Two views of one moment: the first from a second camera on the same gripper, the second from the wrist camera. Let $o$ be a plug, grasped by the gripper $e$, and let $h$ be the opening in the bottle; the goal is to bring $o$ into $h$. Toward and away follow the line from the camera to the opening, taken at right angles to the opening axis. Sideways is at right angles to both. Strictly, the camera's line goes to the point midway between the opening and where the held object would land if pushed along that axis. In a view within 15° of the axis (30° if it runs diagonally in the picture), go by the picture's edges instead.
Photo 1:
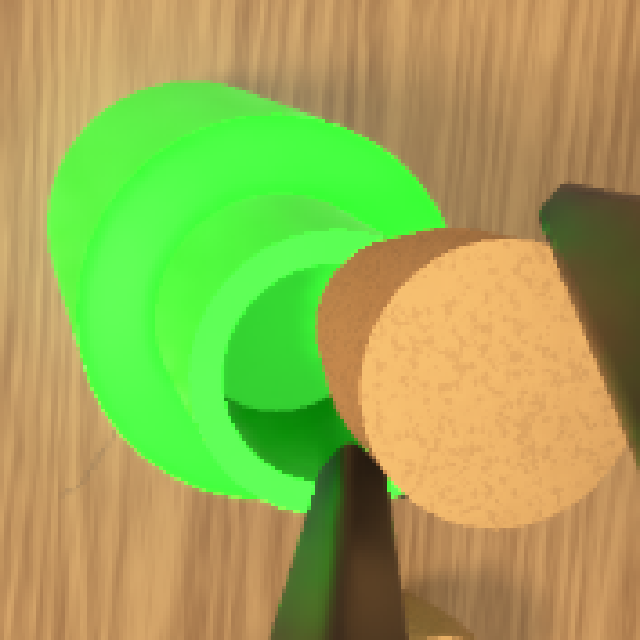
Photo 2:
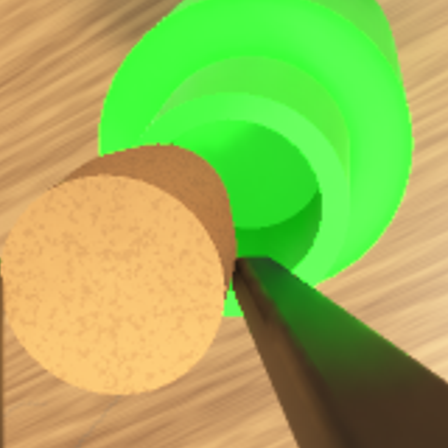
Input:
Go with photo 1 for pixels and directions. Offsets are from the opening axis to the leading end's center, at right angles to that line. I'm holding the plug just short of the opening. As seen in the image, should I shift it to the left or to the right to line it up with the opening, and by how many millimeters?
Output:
To the left, 5 mm
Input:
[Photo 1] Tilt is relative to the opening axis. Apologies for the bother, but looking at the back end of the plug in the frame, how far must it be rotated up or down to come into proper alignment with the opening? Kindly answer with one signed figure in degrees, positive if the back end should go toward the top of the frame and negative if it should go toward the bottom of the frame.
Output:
-2°
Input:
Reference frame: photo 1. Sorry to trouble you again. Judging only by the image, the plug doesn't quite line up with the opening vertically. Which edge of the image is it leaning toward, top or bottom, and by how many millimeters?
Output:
Top, 6 mm
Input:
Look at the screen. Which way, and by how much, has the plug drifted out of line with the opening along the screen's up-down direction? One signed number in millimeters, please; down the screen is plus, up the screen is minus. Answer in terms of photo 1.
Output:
-6 mm
